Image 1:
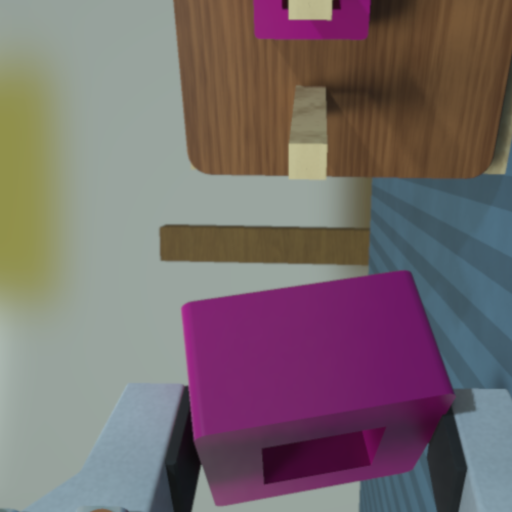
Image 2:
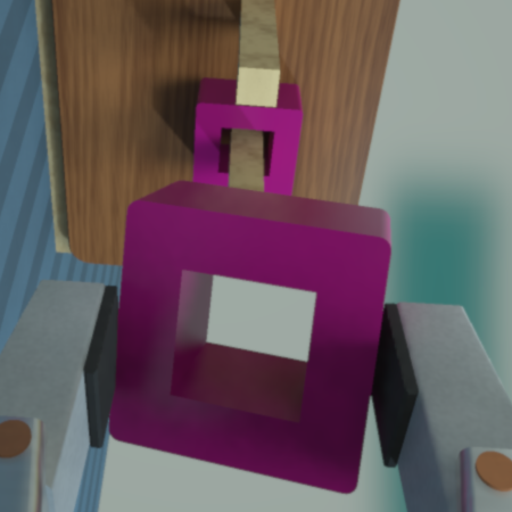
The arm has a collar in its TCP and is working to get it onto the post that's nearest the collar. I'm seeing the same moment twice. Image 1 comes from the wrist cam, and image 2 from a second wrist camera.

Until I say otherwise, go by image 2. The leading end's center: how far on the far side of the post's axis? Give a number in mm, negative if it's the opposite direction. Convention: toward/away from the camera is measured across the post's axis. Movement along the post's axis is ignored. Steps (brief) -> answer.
Image 2: leading end at (265,299), post at (257,87)
Image 1: leading end at (296,340), post at (307,161)
Let g be the gap along the axis, d the offset away from image 2's camera, and s the offset to the right in image 2
s ≈ 0.8 mm
In image 2 it looks 36.8 mm out along the axis: 0.43 g + 0.9 d = 36.8
In image 1 it looks 32.3 mm out along the axis: 0.37 g - 0.92 d + 0.12 s = 32.3
Solving: g = 86.2 mm, d = -0.3 mm
So: -0.3
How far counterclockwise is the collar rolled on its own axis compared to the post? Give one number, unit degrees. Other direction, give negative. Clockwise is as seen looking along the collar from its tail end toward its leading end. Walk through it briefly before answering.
Across its leading end, its midline runs from (162,281) to (375,319)
Matched to the post, that would run from (162,279) to (375,320)
So it's rolled about 1° counterclockwise
So: 1
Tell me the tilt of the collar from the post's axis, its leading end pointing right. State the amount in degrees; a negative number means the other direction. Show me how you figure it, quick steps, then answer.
Leading end at (265,299)
20 mm back along its center line: (243,340)
If it were straight, that would be at (267,391)
The difference has a component of 23.5 px left
At about 6.76 px/mm, that's 23.5 / 6.76 = 3.5 mm
Its tail end leans asin(3.5 / 20) = 10° that way, so its leading end points right
So: 10
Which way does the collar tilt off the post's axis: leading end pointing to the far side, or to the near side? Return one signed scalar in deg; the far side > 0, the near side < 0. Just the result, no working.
25
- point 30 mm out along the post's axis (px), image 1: (305,205)
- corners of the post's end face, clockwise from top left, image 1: (288,143), (327,144), (325,179), (289,179)
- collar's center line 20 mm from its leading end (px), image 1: (318,446)
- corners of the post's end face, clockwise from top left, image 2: (239,67), (280,70), (275,106), (236,104)
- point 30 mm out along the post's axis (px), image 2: (258,140)
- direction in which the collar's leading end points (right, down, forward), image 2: [0.23, -0.12, 0.96]
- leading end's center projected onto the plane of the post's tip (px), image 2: (260,86)
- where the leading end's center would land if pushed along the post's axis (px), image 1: (305,162)
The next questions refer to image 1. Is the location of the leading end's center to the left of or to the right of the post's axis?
left
